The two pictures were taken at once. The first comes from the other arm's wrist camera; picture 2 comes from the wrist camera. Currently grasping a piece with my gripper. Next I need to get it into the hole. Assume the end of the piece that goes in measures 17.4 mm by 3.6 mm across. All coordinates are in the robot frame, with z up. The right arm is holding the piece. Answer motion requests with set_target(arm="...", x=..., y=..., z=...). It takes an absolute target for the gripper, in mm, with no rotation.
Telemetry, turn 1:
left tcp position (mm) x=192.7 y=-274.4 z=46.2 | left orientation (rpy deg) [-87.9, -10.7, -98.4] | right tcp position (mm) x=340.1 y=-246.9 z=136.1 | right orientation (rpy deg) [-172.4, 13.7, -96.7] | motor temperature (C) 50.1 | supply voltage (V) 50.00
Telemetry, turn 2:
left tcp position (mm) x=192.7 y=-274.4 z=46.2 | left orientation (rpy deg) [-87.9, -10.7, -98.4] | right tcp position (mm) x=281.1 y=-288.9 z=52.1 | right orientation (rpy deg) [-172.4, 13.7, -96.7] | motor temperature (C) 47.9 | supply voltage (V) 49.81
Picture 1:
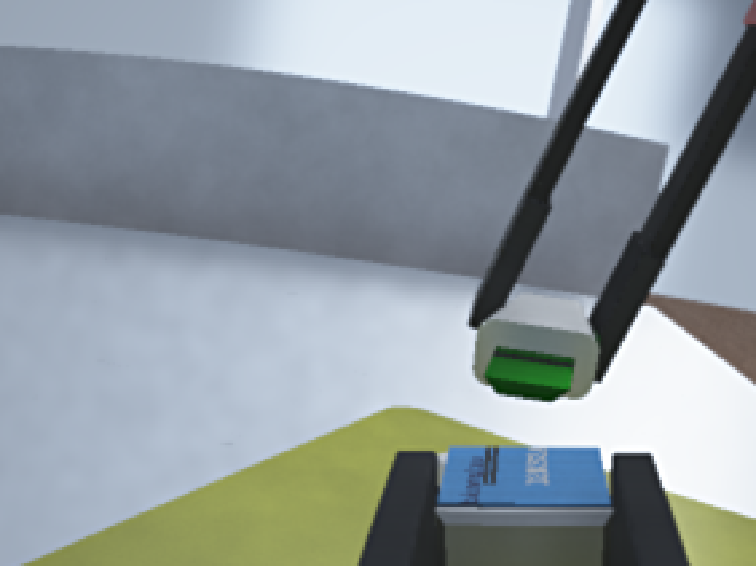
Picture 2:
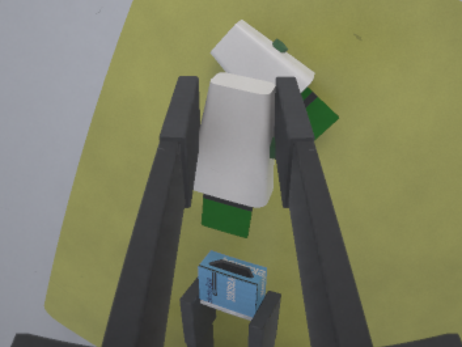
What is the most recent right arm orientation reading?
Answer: [-172.4, 13.7, -96.7]
